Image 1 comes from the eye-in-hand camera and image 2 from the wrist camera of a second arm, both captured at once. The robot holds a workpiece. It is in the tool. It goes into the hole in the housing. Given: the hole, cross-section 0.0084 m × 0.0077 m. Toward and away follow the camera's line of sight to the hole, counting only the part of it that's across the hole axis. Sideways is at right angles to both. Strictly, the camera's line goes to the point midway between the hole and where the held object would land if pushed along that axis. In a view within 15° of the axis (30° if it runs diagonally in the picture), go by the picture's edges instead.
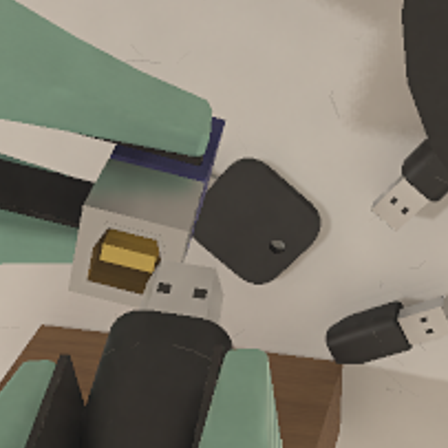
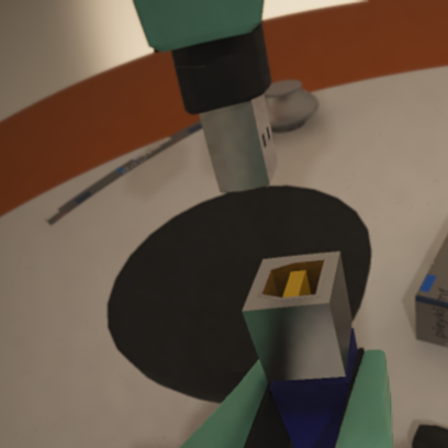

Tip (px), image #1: (184, 293)
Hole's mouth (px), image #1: (126, 261)
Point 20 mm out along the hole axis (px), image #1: (87, 362)
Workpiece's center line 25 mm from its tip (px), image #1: (150, 445)
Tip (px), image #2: (249, 180)
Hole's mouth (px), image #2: (293, 279)
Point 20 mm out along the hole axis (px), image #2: (262, 140)
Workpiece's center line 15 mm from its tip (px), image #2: (225, 77)
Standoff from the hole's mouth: 12.1 mm
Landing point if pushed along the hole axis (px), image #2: (267, 253)
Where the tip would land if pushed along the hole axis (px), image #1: (201, 237)

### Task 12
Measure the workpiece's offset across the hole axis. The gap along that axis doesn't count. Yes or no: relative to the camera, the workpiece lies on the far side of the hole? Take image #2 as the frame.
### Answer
Yes

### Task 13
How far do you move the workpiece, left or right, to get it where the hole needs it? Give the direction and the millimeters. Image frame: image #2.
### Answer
2.7 mm right

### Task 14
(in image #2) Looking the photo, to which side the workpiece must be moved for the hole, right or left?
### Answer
Right

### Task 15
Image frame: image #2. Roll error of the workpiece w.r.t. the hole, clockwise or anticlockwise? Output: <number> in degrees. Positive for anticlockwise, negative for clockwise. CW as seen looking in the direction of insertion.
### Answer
6

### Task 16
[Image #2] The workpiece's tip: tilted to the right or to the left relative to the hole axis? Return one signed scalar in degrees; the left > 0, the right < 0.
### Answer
-1

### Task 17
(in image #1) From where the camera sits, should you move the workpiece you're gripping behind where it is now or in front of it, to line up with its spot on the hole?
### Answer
Behind

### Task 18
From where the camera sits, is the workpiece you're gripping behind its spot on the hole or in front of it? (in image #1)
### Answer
In front
